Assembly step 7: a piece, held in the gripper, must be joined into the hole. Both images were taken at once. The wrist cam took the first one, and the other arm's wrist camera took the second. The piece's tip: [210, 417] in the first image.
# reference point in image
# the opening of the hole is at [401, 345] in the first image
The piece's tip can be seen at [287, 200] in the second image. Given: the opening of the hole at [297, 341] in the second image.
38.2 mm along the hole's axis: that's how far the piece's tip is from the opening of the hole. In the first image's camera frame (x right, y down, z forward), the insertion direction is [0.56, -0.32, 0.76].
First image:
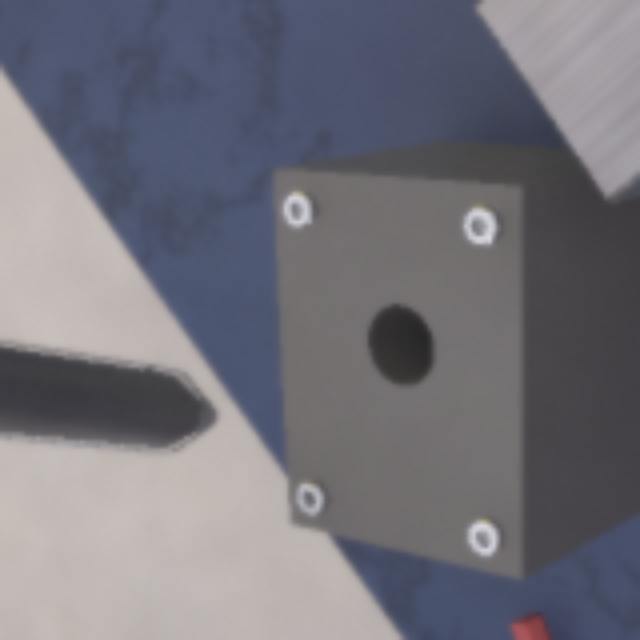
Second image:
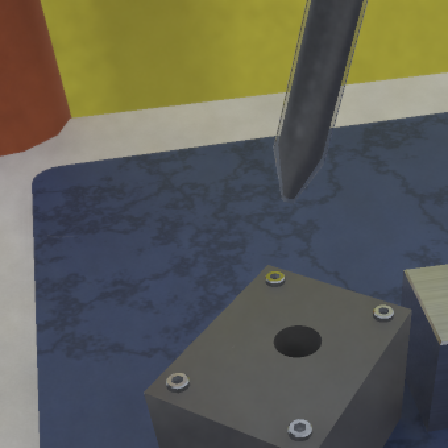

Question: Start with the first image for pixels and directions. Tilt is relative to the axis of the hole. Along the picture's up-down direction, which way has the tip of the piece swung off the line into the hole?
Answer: Downward
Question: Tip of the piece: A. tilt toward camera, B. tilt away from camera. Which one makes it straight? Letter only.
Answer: A
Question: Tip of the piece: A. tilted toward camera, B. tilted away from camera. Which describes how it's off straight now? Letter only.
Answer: B
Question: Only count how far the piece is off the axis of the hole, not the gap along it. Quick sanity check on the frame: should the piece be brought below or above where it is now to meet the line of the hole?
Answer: Above
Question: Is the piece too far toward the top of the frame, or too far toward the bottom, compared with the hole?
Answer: Too far toward the bottom
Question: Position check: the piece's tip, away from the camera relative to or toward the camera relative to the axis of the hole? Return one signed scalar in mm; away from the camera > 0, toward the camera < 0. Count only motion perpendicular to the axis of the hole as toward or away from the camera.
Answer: 0.4
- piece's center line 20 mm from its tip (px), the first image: [108, 403]
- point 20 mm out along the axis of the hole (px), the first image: [307, 376]
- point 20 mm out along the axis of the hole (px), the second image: [294, 273]
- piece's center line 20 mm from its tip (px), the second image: [313, 97]
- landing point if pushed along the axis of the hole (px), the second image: [295, 343]
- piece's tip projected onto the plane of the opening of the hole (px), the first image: [400, 352]
